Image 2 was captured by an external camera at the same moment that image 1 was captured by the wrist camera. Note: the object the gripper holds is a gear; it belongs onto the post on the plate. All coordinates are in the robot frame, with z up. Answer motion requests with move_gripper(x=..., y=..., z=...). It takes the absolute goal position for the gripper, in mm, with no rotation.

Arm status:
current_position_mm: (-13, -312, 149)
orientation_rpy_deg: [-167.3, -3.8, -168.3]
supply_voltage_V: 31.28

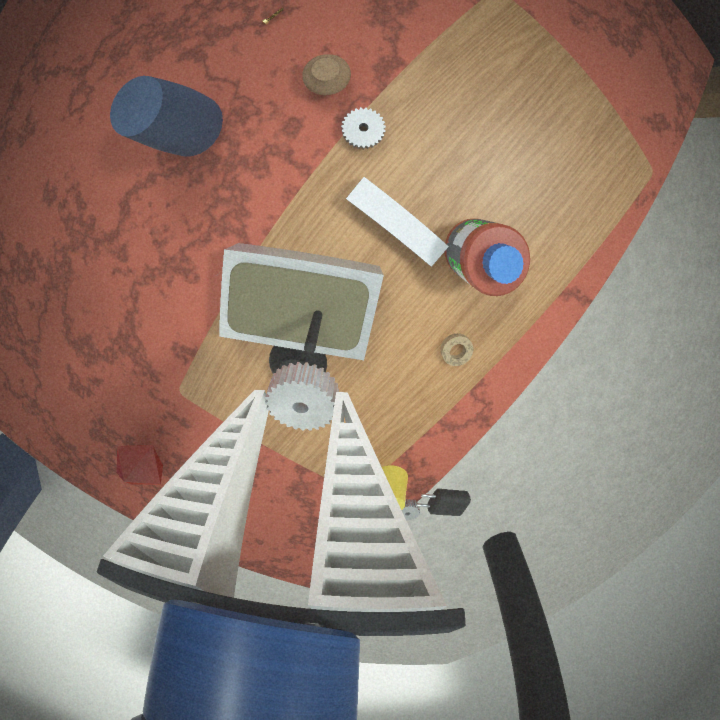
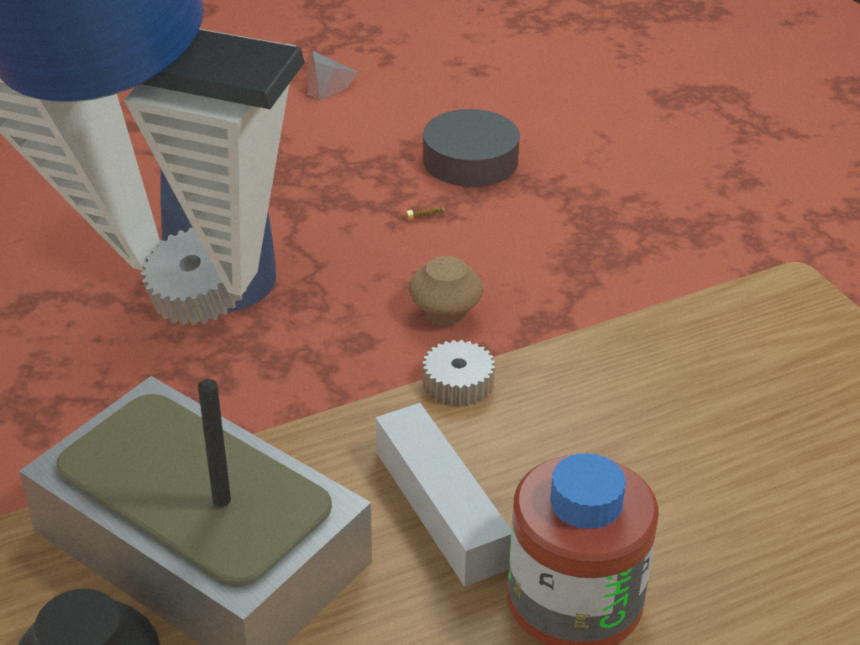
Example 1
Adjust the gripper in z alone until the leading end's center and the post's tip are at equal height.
move_gripper(x=-13, y=-312, z=107)

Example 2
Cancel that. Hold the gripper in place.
move_gripper(x=-13, y=-312, z=149)

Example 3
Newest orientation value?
[-167.3, -3.8, -168.3]
